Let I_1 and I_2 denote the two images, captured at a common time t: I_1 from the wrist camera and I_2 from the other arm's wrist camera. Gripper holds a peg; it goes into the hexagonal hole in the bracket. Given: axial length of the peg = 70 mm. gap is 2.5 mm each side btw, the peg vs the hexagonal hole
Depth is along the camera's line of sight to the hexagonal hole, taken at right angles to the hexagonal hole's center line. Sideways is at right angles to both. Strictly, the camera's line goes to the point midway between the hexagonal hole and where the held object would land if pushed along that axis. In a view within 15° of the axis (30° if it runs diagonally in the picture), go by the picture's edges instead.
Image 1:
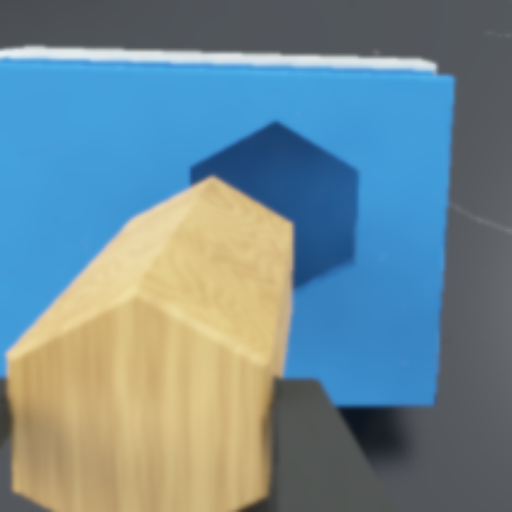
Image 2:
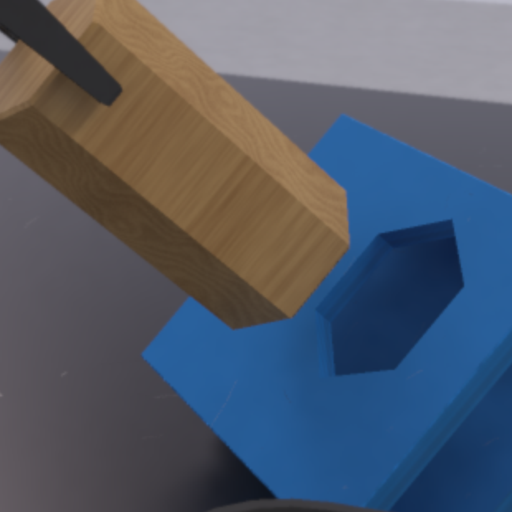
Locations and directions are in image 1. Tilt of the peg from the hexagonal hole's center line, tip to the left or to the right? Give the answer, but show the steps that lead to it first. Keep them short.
Tip at [213, 265]
50 mm back along its center line: [167, 365]
If it were straight, that would be at [184, 360]
The difference has a component of 17.4 px to the left
At about 6.79 px/mm, that's 17.4 / 6.79 = 2.6 mm
Its tail end leans asin(2.6 / 50) = 3° that way, so its tip points to the right
So: Right
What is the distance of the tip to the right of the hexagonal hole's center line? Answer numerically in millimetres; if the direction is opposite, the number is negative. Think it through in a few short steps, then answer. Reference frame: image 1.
Tip at [213, 265], hexagonal hole at [274, 216]
Gap along the axis ≈ 15.8 mm
Pushed straight in, it lands at [219, 245]
Its miss has a component of 56.1 px to the left
Scale that way ≈ 4.47 px/mm
Offset = 56.1 / 4.47 = 12.6 mm
So: -12.6
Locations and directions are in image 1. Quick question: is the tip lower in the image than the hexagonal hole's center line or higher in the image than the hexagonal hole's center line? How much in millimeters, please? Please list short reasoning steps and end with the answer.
Tip at [213, 265], hexagonal hole at [274, 216]
Gap along the axis ≈ 15.8 mm
Pushed straight in, it lands at [219, 245]
Its miss has a component of 27.7 px toward the bottom of the picture
Scale that way ≈ 4.32 px/mm
Offset = 27.7 / 4.32 = 6.4 mm
So: Lower, 6.4 mm
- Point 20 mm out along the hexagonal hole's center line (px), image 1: [273, 239]
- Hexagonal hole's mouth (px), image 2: [386, 298]
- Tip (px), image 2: [292, 263]
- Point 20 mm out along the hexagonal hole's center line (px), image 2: [325, 242]
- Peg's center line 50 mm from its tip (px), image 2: [117, 114]
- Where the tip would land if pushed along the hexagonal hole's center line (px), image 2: [339, 304]
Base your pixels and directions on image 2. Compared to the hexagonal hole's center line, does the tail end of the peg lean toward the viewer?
No
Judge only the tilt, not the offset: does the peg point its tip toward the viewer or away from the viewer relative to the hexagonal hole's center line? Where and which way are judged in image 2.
Toward
